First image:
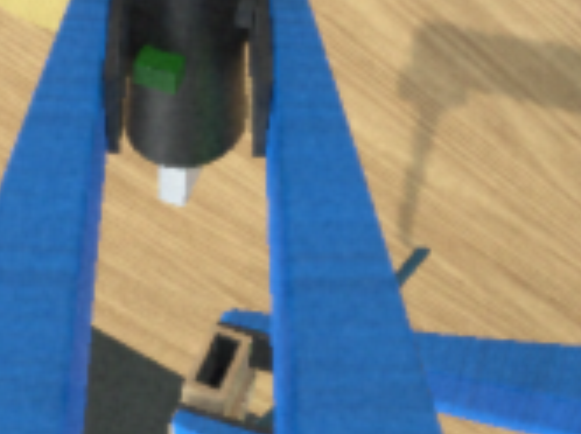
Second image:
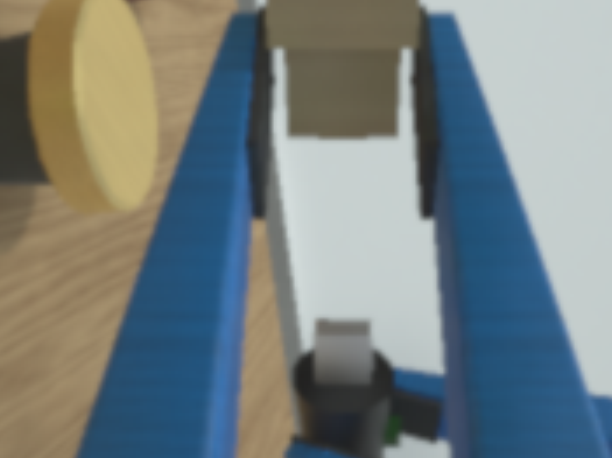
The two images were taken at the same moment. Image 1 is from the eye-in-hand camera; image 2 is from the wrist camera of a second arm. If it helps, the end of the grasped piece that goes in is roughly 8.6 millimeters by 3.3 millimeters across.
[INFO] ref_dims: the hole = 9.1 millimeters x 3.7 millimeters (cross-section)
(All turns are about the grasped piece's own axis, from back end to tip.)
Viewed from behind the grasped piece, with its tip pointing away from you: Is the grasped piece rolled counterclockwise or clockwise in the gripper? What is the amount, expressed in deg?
clockwise, 19°
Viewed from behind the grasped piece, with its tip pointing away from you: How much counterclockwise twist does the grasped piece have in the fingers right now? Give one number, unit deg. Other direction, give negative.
-19
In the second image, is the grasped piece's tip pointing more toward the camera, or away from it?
toward
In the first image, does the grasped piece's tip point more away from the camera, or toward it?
away
